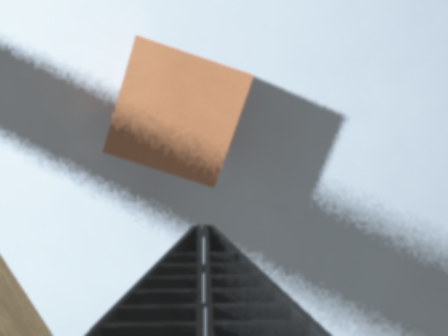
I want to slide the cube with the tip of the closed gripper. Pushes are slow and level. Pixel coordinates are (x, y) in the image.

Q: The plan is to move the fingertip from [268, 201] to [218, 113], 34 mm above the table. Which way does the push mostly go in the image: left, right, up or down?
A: up

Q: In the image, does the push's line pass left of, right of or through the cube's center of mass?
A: Right of it

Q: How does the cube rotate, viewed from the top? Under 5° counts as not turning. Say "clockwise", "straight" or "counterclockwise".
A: counterclockwise
